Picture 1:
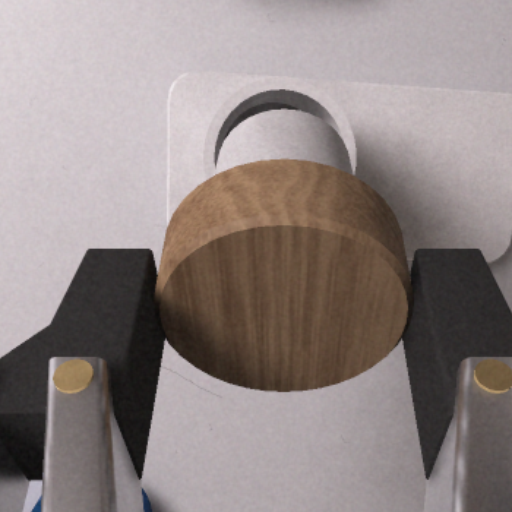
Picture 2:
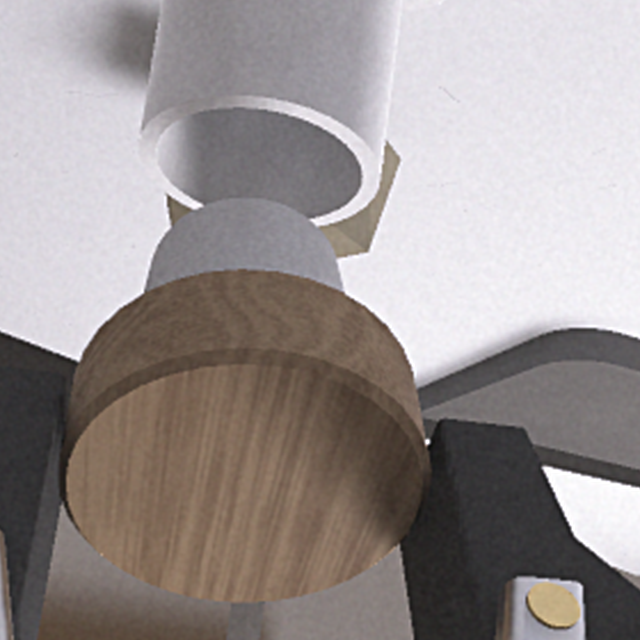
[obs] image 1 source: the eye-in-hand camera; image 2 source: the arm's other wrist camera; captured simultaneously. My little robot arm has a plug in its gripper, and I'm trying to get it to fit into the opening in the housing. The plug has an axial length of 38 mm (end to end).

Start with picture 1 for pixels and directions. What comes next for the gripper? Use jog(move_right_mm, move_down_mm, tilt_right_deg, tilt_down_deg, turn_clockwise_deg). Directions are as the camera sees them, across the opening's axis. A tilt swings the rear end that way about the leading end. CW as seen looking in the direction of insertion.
jog(0.1, -1.6, 3, -33, 0)
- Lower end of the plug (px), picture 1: (283, 170)
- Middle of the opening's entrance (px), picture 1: (280, 159)
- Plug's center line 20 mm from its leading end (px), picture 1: (283, 240)
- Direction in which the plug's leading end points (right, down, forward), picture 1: [0.00, -0.76, 0.64]
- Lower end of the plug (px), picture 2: (244, 284)
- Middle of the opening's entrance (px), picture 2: (258, 170)
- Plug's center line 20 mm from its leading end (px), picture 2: (244, 385)
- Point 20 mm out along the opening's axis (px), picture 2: (238, 310)
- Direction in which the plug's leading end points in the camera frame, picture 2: [0.00, -0.76, 0.64]
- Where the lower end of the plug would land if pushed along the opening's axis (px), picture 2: (261, 165)
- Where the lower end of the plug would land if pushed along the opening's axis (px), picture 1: (279, 167)
